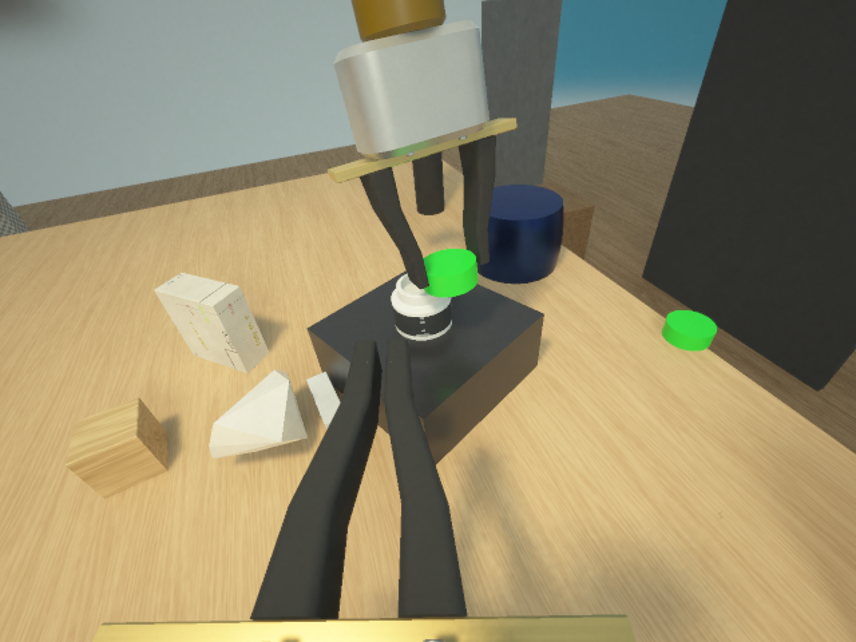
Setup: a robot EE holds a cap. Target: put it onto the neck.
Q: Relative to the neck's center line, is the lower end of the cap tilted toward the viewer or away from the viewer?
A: Toward
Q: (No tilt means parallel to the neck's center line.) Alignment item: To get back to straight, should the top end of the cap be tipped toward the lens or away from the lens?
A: The top end should be tipped 3° toward the lens.
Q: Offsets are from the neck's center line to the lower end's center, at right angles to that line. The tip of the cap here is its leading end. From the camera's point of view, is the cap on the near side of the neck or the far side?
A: The near side.
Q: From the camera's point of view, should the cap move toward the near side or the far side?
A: Toward the far side.
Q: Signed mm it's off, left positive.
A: -23.1 mm
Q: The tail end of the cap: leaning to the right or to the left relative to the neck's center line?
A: Left
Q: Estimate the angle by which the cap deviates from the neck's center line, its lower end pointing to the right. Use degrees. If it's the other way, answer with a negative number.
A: 6
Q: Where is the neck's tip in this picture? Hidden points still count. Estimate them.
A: [419, 282]
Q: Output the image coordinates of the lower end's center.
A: [450, 282]
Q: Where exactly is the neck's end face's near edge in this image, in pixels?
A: [420, 295]
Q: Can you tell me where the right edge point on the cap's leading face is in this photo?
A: [478, 277]
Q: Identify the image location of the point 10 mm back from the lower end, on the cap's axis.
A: [448, 270]
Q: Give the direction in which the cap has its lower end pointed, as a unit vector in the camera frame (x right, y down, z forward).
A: [0.18, 0.80, 0.57]
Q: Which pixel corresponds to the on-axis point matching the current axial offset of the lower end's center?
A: [418, 272]
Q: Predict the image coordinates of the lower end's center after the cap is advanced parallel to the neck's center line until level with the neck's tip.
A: [450, 292]
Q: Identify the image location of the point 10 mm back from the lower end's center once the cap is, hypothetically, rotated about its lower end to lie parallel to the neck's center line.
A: [449, 270]
